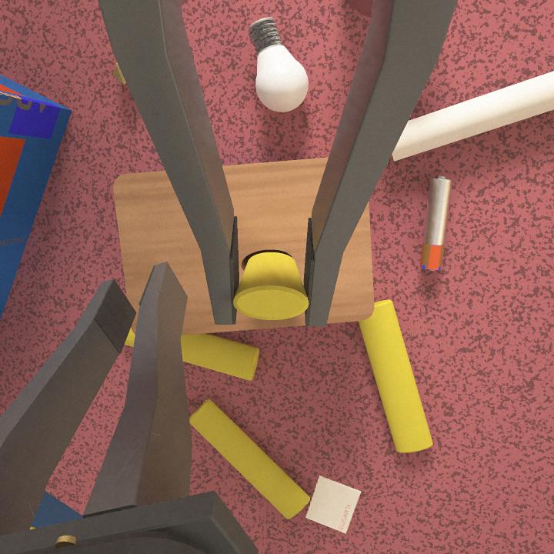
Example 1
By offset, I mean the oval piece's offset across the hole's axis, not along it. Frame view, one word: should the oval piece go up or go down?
down
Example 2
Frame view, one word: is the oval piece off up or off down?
up
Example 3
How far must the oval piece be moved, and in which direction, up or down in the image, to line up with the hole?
1.0 mm down
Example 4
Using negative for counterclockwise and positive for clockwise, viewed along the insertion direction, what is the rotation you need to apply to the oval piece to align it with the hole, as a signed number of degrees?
-6°
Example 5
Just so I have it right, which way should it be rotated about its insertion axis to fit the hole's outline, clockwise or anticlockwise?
Anticlockwise
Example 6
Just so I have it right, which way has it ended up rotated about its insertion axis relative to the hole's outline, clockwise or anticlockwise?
Clockwise
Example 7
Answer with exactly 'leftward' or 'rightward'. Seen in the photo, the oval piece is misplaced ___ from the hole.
rightward
